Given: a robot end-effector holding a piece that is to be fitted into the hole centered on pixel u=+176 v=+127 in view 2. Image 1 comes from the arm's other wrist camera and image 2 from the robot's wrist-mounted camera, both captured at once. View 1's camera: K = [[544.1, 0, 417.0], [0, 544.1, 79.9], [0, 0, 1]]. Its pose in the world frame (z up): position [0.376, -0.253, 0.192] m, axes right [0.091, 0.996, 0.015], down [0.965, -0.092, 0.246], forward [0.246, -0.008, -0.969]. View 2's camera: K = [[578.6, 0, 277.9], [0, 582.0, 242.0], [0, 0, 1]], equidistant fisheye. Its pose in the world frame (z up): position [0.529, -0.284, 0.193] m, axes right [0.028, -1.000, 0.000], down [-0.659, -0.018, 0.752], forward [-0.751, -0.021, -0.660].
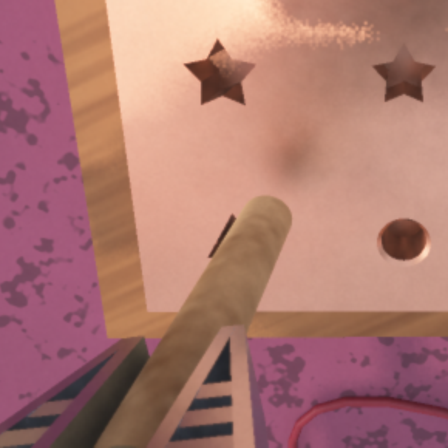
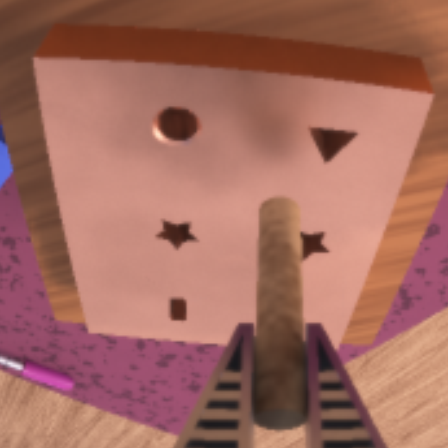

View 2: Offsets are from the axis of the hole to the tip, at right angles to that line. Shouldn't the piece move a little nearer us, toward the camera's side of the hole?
Yes

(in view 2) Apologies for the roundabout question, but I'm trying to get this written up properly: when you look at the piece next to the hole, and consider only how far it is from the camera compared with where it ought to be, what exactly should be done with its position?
Move it closer to the camera
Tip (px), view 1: [266, 218]
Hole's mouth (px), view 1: [403, 242]
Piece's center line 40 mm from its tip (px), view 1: [187, 372]
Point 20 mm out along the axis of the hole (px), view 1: [402, 298]
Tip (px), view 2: [279, 211]
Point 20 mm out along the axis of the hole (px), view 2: [165, 182]
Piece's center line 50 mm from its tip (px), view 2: [279, 396]
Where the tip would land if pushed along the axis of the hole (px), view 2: [279, 175]
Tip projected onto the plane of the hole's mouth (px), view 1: [281, 190]
